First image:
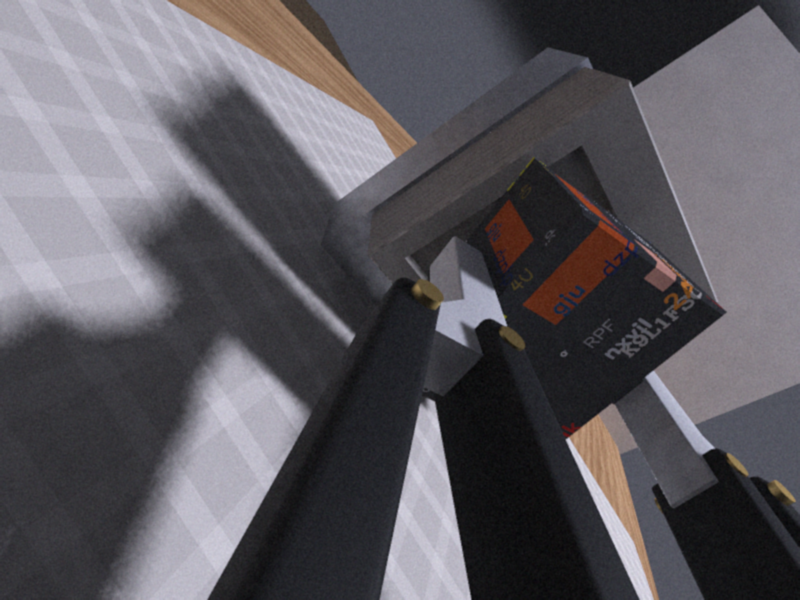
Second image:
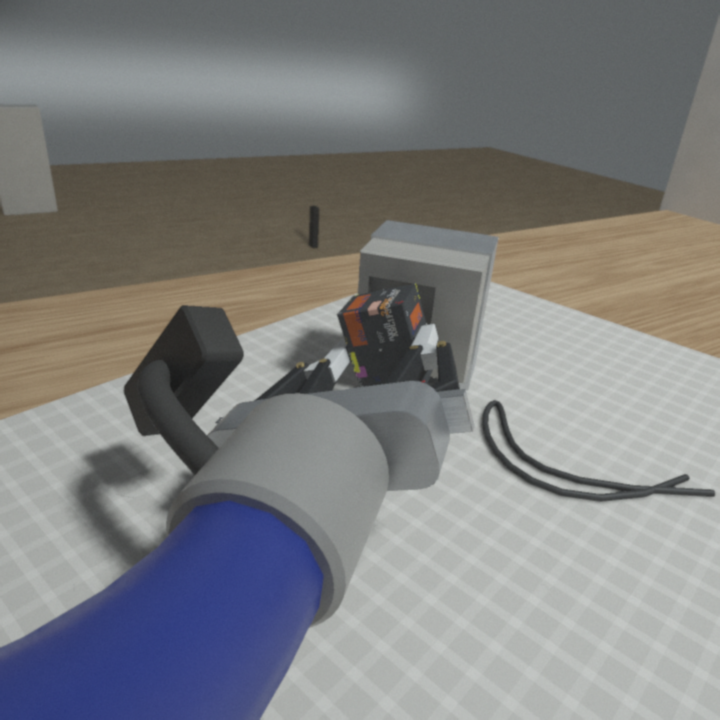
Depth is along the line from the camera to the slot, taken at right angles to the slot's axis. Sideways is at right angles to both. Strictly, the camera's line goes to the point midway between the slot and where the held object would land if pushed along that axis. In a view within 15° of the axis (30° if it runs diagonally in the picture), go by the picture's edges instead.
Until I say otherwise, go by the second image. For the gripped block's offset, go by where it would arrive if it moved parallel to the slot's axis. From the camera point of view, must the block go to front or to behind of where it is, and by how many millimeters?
To front, 1.7 mm
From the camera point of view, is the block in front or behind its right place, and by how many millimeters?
Behind, 1.7 mm
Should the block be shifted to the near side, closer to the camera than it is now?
Yes
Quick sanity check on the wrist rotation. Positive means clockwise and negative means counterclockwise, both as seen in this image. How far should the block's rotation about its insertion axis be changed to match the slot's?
21°
